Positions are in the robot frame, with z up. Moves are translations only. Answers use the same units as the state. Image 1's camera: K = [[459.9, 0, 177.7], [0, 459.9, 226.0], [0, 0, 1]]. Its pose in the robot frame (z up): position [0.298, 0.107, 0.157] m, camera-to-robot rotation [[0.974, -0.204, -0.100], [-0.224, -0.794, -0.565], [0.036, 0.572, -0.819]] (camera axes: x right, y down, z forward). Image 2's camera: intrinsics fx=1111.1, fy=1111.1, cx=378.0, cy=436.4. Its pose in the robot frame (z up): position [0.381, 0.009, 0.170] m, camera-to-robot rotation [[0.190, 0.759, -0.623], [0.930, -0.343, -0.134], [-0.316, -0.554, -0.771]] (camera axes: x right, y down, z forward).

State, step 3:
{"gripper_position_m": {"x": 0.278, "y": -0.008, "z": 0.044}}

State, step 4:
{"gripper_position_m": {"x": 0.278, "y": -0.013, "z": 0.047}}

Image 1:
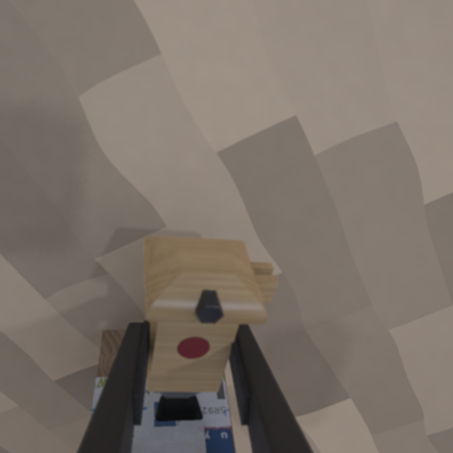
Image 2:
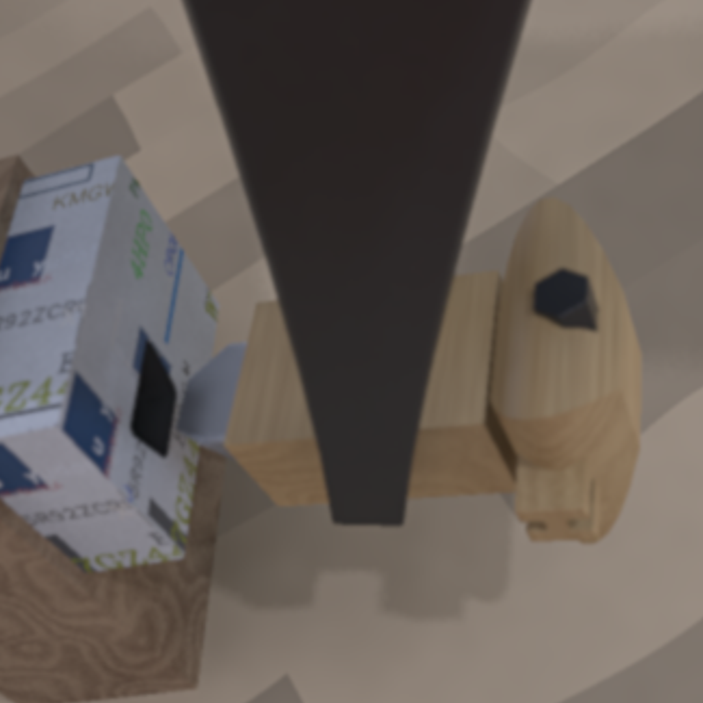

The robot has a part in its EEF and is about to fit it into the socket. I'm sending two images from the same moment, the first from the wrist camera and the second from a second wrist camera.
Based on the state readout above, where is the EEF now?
{"x": 0.278, "y": -0.013, "z": 0.047}
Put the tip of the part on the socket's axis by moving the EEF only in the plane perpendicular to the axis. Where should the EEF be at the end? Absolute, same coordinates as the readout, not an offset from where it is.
{"x": 0.279, "y": -0.013, "z": 0.051}
